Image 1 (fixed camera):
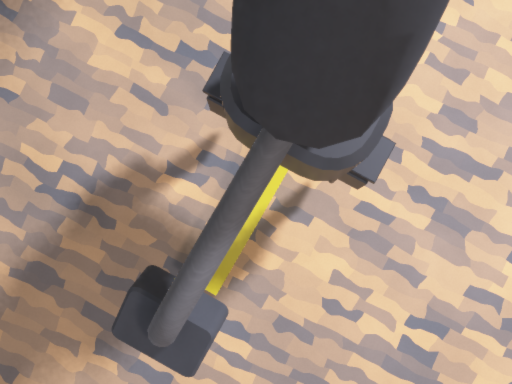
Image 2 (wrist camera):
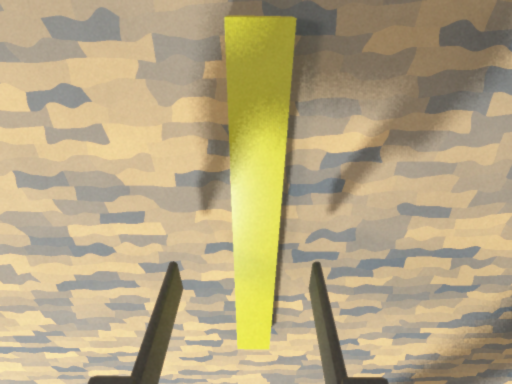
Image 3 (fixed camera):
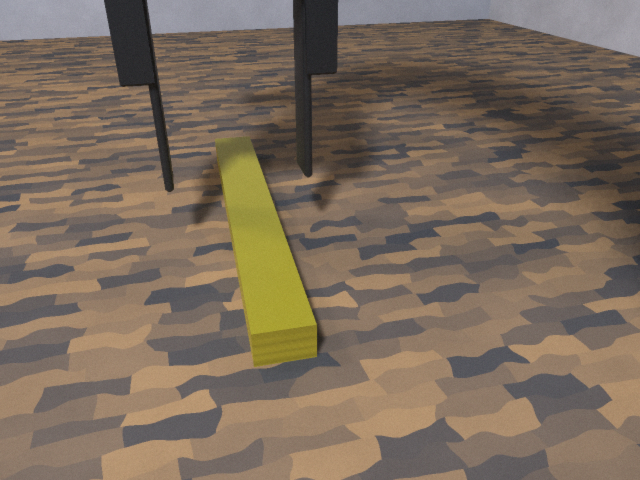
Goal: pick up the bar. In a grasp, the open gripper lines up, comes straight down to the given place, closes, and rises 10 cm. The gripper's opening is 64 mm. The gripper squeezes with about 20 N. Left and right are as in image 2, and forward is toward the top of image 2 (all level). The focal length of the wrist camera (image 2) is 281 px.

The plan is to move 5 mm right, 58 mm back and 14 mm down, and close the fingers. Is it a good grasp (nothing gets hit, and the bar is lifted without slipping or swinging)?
No

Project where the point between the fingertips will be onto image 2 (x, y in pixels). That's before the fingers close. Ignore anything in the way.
(256, 316)

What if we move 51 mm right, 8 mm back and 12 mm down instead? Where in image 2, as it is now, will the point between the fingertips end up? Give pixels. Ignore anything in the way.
(340, 267)

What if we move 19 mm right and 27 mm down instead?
(279, 237)

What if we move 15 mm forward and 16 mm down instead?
(246, 229)

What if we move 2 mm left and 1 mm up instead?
(240, 276)

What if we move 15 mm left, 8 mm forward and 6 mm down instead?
(215, 253)
